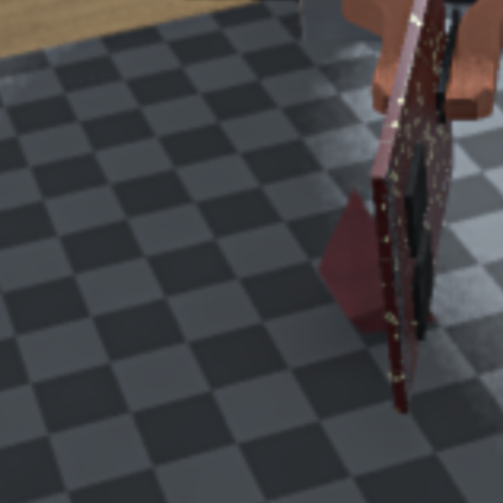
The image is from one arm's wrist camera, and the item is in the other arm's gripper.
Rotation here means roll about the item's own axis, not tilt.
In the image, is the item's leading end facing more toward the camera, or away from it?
toward
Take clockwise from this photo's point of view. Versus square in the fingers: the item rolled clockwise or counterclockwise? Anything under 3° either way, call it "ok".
ok
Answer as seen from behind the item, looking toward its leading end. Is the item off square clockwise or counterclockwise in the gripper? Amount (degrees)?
clockwise, 1°
